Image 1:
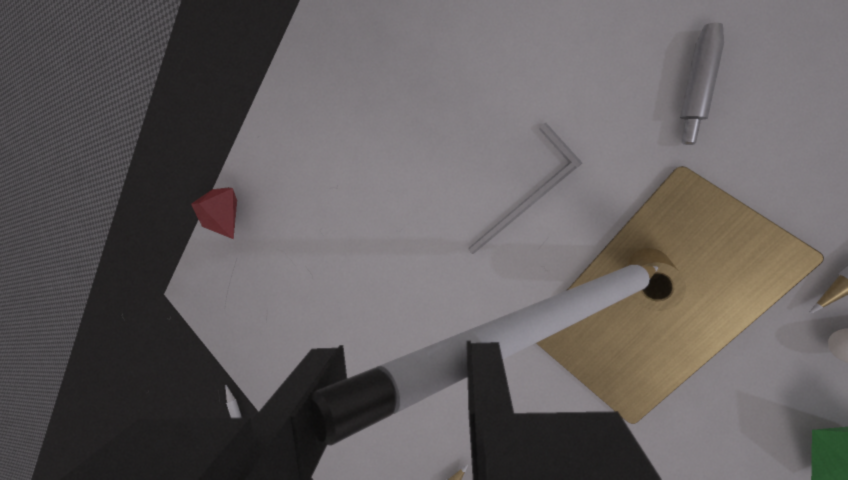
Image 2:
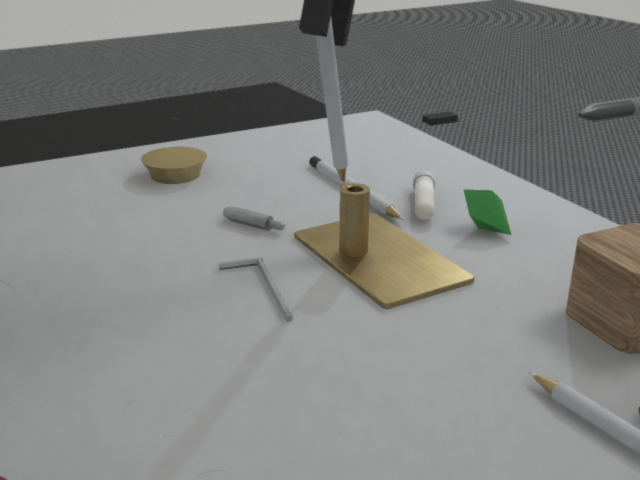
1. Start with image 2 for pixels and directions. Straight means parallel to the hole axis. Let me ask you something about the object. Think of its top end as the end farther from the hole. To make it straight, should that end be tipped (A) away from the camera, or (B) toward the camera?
A
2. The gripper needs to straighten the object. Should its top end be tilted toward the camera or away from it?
away
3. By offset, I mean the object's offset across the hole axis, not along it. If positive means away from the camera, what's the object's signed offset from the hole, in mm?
+2.2 mm
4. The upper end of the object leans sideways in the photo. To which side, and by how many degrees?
Left, 6°
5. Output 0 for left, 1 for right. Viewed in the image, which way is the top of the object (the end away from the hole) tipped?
0
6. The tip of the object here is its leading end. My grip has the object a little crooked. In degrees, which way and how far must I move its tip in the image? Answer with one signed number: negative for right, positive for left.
6°
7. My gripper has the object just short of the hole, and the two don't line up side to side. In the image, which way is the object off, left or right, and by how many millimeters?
Left, 7.0 mm
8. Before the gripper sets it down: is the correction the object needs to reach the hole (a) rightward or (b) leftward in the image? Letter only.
a
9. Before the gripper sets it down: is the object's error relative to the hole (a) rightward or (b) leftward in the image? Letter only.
b
